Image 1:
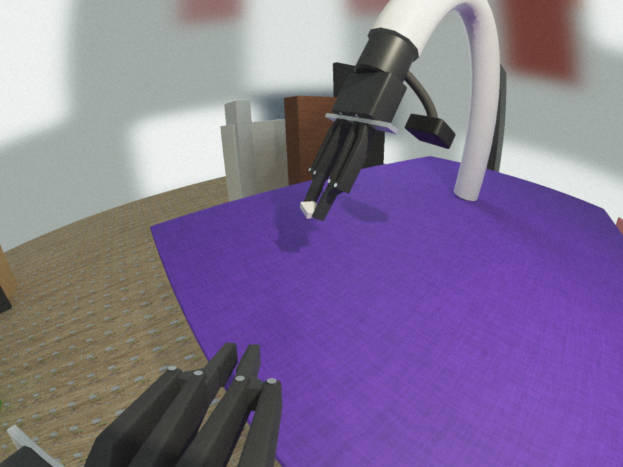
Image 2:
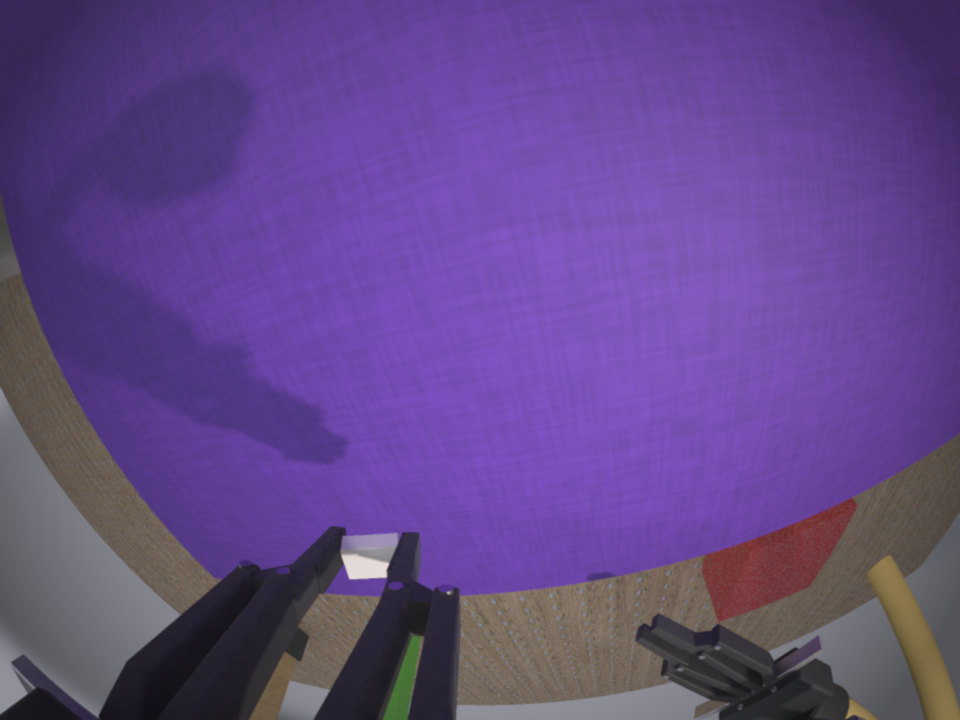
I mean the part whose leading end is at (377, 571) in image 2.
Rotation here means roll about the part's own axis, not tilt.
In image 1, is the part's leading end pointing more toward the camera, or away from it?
Toward
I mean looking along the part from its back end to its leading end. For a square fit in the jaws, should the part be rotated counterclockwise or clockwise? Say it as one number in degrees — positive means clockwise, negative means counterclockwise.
11.1
